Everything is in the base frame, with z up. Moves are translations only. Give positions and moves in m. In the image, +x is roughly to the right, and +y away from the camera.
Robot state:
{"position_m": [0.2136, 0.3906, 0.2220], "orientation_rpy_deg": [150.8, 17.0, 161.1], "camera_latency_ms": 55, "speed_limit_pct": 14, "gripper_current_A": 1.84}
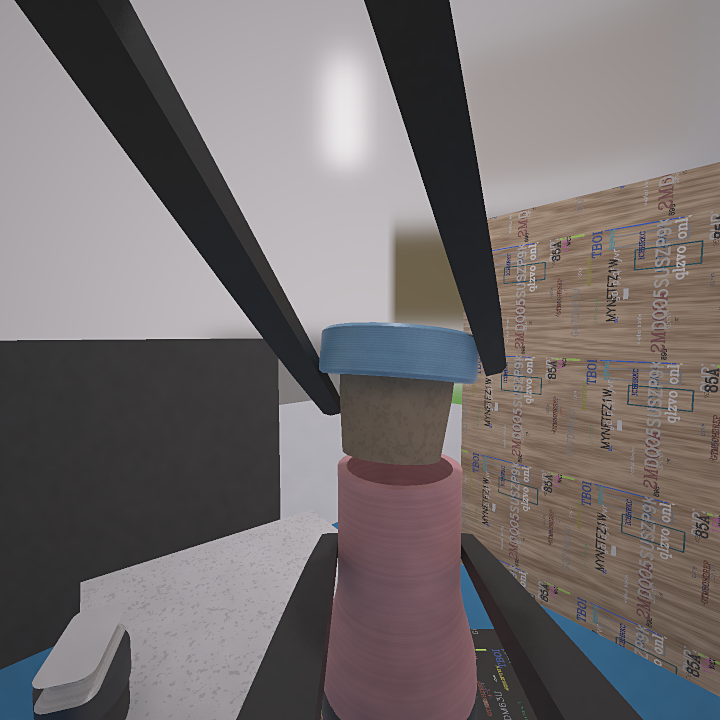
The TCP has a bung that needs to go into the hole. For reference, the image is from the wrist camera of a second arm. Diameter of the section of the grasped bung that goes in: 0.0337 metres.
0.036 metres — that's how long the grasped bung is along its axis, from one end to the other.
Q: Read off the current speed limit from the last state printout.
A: 14%

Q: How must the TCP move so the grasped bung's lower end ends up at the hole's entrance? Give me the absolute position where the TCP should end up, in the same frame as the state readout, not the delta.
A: [0.2170, 0.3995, 0.2155]

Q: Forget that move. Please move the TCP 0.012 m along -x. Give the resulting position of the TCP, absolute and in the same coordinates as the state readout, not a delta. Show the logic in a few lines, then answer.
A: Now at [0.2136, 0.3906, 0.2220]
Move by [-0.0120, 0.0000, 0.0000]
x: 0.2136 - 0.0120 = 0.2016
y: 0.3906 + 0.0000 = 0.3906
z: 0.2220 + 0.0000 = 0.2220
So: [0.2016, 0.3906, 0.2220]
